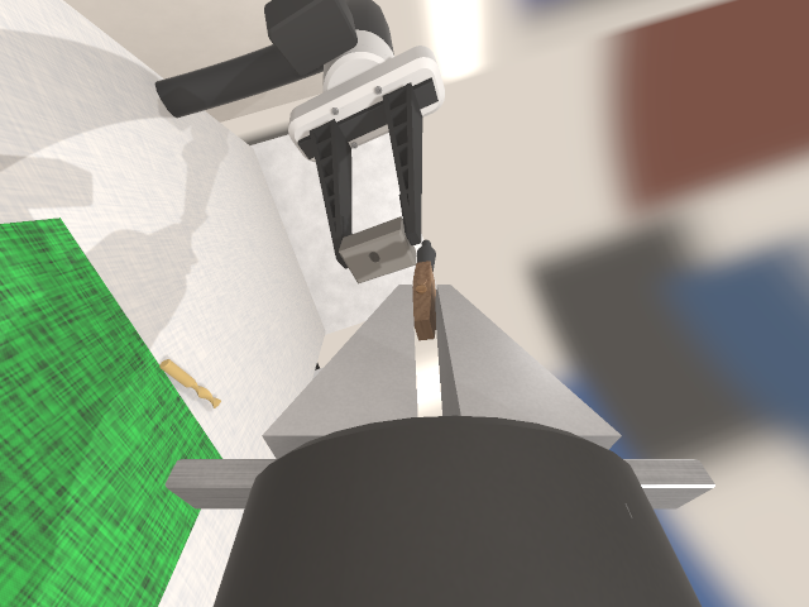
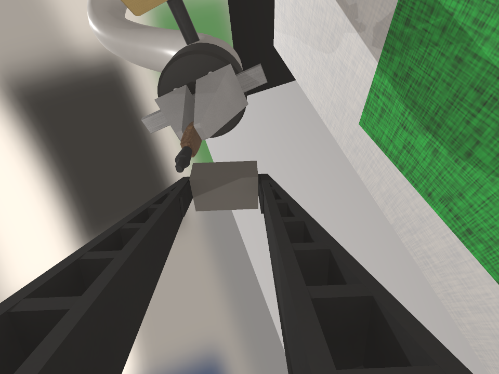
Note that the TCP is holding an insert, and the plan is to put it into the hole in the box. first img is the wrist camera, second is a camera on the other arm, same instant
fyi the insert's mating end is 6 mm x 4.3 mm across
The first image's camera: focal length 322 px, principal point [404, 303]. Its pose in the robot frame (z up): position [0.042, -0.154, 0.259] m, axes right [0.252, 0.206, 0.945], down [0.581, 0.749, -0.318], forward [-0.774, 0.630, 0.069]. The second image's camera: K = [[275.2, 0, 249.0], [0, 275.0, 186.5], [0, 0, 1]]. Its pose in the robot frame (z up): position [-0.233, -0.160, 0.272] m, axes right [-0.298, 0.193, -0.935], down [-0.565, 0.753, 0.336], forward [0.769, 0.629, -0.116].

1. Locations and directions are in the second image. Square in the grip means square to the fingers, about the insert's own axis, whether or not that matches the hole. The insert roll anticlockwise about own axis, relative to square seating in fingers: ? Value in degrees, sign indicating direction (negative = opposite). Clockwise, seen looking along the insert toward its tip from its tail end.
+13.3
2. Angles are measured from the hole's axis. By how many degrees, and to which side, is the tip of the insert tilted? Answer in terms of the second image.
4.8° to the left
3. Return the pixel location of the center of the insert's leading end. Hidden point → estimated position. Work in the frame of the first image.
[426, 244]
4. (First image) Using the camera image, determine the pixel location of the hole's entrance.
[374, 257]
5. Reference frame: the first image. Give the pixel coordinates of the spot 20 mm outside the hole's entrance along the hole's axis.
[370, 280]
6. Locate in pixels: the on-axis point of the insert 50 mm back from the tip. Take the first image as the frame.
[424, 319]
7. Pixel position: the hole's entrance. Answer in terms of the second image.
[227, 173]
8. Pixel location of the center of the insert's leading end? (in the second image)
[179, 169]
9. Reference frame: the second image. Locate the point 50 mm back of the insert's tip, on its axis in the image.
[195, 131]
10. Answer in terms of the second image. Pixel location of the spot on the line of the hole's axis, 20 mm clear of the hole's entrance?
[228, 154]
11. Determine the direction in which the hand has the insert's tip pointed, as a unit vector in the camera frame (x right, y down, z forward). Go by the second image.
[-0.04, 0.61, -0.79]
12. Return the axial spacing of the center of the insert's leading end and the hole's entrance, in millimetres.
5.5 mm
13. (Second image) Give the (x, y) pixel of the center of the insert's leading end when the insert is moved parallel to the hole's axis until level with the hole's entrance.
[177, 174]
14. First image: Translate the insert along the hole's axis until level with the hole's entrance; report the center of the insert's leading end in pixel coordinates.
[426, 238]
